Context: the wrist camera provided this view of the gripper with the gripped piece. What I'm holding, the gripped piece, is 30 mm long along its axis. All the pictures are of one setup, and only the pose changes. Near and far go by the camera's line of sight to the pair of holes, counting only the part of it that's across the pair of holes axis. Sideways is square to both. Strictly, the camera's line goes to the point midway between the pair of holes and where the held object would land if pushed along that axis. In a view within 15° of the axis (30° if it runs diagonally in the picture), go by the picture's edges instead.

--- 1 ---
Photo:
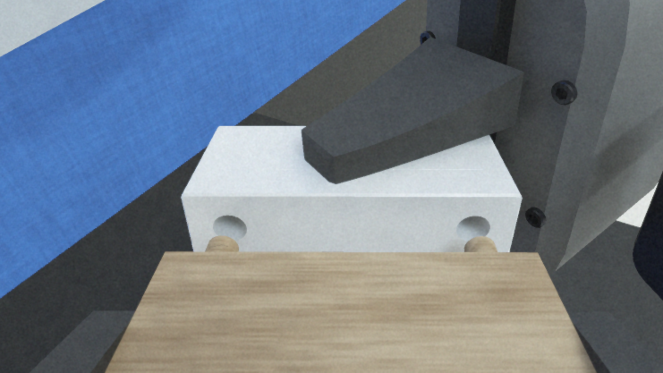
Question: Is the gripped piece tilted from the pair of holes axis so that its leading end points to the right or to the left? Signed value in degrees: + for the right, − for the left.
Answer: 0
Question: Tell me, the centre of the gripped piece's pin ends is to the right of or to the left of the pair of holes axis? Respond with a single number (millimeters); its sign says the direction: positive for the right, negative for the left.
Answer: 0.0
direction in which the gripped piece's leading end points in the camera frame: [0.00, -0.48, 0.88]

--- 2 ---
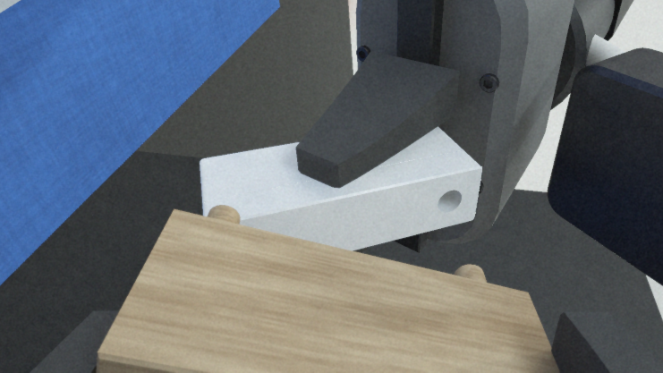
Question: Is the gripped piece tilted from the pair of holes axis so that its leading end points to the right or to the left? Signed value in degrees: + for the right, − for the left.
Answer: +18
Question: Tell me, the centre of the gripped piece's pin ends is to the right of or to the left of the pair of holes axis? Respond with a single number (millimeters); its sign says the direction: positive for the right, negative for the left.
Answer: -2.8
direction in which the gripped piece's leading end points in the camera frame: [0.00, -0.48, 0.88]

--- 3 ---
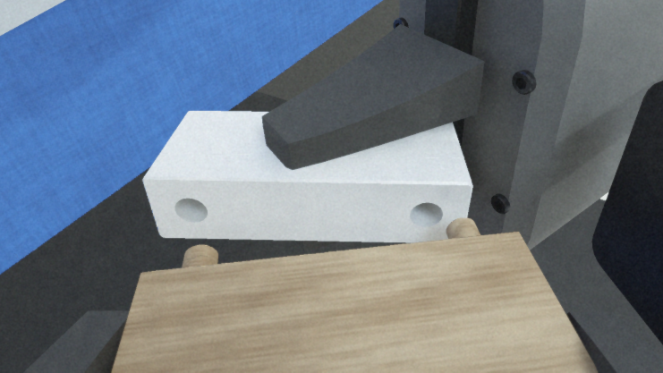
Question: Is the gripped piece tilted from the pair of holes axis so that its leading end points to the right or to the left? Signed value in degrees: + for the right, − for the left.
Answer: -10
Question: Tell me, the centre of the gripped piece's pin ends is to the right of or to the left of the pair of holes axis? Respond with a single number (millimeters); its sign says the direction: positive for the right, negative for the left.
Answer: +5.4
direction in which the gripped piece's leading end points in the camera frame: [-0.14, -0.56, 0.81]

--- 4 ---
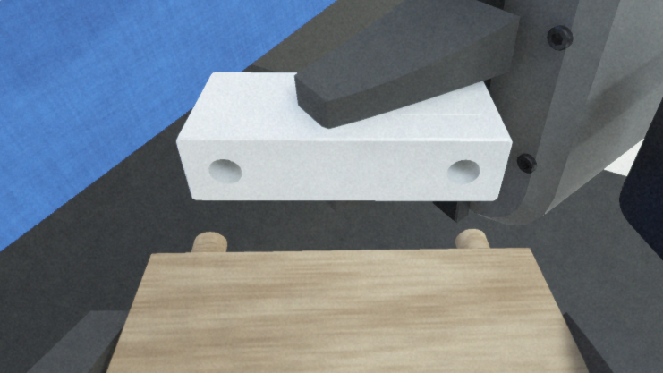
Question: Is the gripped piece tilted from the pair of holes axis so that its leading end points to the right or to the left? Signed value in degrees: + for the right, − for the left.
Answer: -4
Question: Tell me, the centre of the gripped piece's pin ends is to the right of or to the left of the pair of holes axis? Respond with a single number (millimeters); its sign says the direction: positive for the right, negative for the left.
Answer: +0.1
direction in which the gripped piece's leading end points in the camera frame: [-0.06, -0.57, 0.82]

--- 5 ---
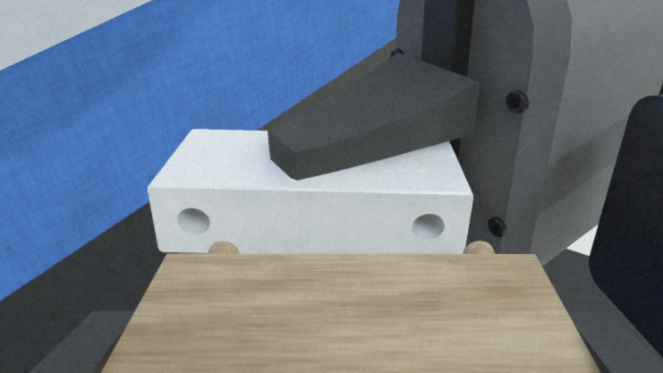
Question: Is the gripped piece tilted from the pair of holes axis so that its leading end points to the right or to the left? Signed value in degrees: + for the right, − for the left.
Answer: 0
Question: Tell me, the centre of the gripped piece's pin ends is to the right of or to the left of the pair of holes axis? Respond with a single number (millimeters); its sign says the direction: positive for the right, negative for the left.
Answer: +7.7
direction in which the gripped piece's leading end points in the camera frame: [0.00, -0.40, 0.92]
